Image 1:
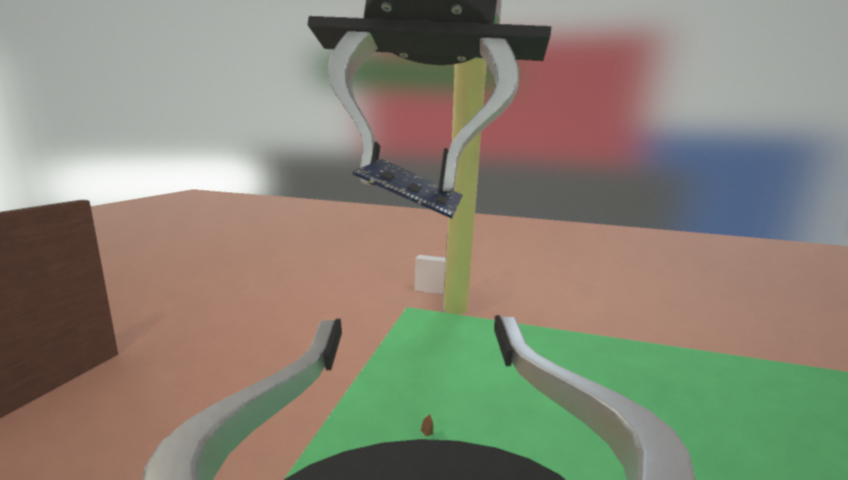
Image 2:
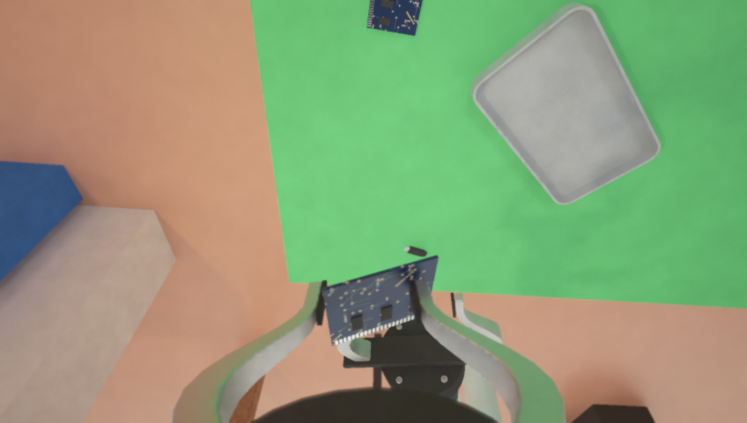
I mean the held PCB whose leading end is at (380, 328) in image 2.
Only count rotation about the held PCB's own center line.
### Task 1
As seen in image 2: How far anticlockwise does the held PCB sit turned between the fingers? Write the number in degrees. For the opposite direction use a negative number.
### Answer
18.0
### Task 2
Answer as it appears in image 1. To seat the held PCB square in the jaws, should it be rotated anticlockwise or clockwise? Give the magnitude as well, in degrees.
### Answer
Anticlockwise, 18.0°
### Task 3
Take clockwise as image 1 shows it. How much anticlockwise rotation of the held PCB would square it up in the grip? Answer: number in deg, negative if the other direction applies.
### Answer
18.0
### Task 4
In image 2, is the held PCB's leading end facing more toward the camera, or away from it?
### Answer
Away
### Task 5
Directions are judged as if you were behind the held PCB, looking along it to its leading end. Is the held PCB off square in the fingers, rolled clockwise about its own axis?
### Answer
No
